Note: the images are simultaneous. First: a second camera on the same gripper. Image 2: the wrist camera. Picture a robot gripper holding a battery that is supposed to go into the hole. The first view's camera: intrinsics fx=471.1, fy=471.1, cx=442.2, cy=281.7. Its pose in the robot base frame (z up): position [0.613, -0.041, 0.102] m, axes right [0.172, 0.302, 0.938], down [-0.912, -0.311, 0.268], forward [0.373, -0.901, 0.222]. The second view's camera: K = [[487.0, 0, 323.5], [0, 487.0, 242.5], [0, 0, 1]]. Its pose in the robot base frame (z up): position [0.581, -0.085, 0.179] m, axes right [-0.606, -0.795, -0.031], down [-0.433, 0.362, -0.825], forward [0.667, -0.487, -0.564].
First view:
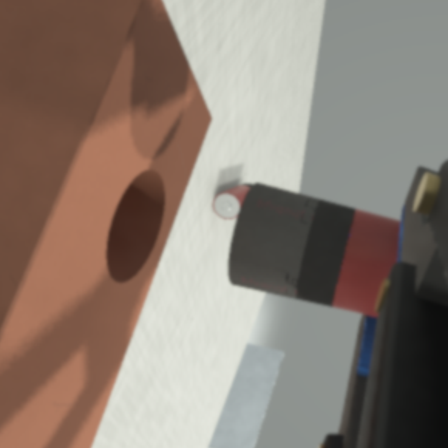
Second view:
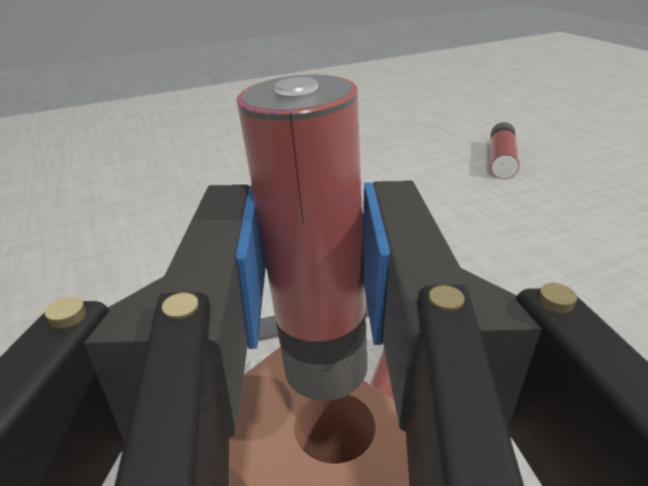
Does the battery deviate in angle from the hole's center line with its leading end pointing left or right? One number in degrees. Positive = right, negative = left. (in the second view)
3
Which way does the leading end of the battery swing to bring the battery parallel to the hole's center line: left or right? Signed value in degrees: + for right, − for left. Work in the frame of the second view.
-3
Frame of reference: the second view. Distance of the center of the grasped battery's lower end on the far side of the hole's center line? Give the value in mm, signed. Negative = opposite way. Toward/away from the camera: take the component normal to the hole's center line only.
5.0
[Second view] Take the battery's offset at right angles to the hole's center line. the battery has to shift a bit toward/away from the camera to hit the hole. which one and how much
toward, 5.0 mm
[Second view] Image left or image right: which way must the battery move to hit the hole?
Image right
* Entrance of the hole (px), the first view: (138, 226)
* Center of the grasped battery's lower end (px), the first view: (244, 233)
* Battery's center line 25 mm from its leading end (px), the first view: (368, 263)
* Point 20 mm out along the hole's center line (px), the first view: (250, 257)
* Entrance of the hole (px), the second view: (334, 425)
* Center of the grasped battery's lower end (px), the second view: (326, 367)
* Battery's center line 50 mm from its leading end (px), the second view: (307, 192)
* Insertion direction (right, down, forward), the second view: [0.03, 0.83, 0.56]
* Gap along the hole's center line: 17.2 mm
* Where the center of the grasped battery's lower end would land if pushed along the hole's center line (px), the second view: (327, 409)
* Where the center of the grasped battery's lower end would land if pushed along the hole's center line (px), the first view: (151, 207)
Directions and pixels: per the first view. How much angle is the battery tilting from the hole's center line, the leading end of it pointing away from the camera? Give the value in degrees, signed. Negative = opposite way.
1
